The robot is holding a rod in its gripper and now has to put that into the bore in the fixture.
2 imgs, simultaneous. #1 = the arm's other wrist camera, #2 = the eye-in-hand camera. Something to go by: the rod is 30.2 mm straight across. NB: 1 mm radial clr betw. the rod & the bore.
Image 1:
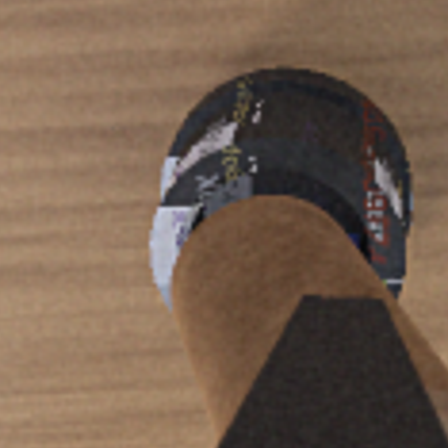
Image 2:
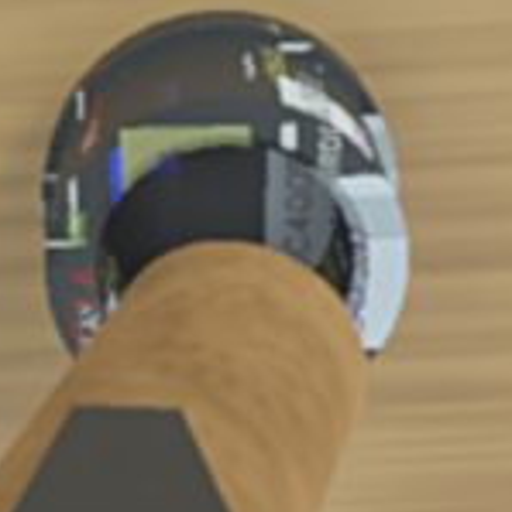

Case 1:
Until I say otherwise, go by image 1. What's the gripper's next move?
Tilt the rod's back end 17 deg to the left and 6 deg away from the viewer, pivoting on its tip. Move the rod 2 mm to the right and 3 mm away from the viewer. Then push it straight in.
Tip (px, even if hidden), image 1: [262, 280]
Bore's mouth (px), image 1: [278, 260]
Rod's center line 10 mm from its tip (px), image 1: [277, 307]
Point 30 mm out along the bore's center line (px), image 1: [264, 353]
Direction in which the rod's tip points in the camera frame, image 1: [-0.28, -0.50, 0.82]
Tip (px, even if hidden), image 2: [241, 355]
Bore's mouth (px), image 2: [224, 275]
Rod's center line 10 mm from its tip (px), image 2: [217, 397]
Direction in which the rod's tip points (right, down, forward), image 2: [0.33, -0.56, 0.76]
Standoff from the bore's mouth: 14 mm
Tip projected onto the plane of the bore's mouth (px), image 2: [235, 303]
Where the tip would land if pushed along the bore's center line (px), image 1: [269, 240]
